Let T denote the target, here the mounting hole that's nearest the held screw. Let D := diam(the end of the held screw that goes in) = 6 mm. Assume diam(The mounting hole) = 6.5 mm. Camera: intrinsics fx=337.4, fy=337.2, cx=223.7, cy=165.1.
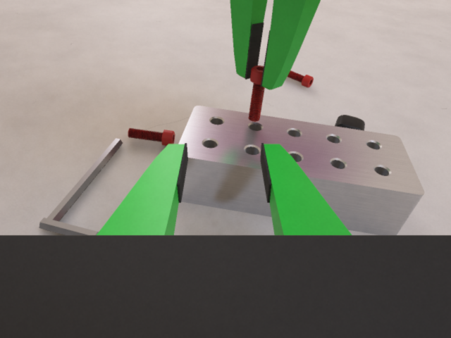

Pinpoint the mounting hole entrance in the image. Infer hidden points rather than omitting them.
(255,126)
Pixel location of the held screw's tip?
(253,119)
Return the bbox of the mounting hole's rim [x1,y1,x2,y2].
[249, 122, 261, 130]
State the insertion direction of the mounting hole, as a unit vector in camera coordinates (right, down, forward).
[-0.09, 0.76, 0.64]
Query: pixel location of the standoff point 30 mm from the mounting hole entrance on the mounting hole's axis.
(265,71)
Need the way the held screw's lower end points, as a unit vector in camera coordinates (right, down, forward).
[-0.08, 0.80, 0.60]
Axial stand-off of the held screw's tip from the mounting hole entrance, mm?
2.8 mm
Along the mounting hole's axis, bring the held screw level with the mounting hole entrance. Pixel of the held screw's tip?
(253,123)
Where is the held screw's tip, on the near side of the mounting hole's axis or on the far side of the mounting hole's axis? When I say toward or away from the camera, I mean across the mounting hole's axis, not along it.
Far side
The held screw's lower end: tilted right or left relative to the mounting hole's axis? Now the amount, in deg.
Right, 1°
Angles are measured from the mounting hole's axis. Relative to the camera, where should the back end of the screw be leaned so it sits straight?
Toward the camera
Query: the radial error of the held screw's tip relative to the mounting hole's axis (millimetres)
2.7 mm
